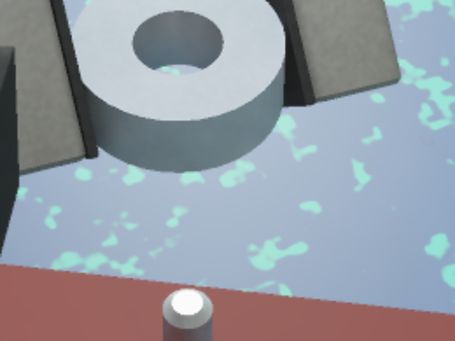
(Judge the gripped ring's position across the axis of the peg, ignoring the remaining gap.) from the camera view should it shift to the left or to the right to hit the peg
to the right

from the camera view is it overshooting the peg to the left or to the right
to the left
